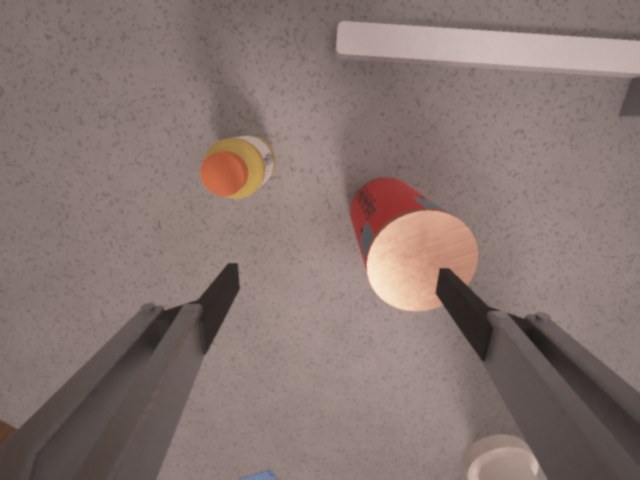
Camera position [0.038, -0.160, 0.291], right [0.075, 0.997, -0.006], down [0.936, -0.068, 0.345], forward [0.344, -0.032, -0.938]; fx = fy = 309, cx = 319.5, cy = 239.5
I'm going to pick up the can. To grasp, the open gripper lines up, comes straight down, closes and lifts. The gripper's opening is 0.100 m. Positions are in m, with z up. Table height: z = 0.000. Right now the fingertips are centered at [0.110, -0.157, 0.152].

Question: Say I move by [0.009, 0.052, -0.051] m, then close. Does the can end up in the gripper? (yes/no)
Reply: yes

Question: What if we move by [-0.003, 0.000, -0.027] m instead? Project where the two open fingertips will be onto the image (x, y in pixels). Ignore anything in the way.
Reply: [249, 251] and [421, 255]

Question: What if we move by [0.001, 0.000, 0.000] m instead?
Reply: [239, 278] and [437, 283]
